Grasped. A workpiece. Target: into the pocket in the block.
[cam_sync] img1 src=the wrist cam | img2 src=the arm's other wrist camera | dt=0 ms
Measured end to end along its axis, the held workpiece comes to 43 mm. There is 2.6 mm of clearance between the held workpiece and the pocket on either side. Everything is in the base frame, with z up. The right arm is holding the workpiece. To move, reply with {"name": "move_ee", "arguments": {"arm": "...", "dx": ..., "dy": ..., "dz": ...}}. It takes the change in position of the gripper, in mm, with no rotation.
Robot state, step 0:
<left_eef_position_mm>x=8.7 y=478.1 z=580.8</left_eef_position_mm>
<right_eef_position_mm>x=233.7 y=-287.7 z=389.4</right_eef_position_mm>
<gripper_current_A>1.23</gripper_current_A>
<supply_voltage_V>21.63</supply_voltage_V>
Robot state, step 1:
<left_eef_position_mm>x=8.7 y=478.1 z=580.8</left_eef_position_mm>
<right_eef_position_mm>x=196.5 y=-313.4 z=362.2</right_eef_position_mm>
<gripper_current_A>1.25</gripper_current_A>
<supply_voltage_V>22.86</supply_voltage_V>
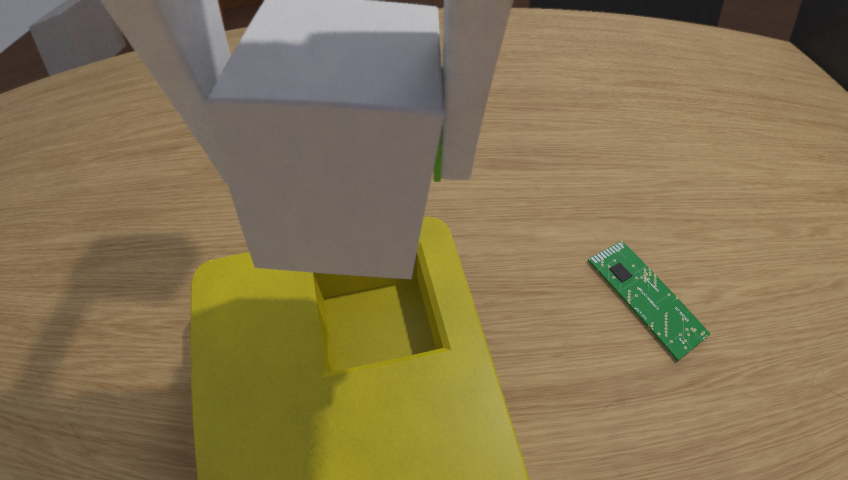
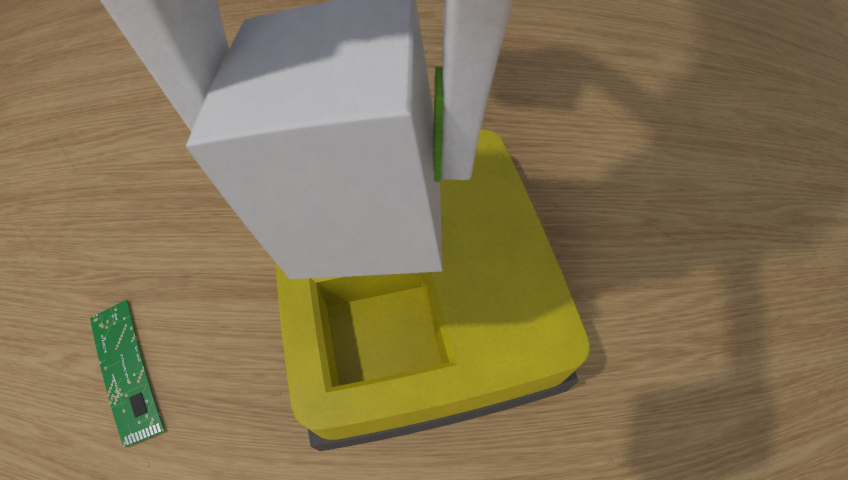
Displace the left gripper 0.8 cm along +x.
{"name": "move_ee", "arguments": {"arm": "left", "dx": 8.0, "dy": 0.0, "dz": 0.0}}
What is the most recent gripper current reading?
1.25 A
